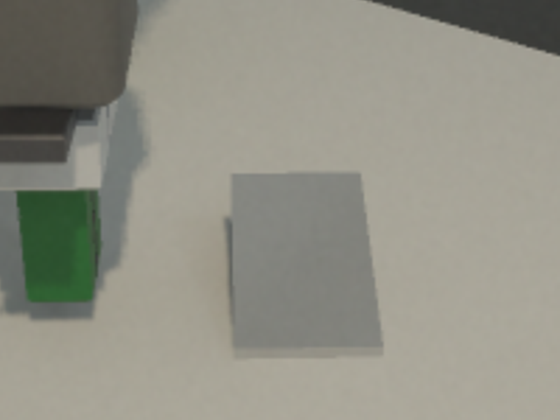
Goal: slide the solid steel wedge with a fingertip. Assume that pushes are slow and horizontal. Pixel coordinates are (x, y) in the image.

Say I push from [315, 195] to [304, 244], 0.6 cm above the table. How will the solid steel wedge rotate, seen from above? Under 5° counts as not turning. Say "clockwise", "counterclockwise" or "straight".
straight
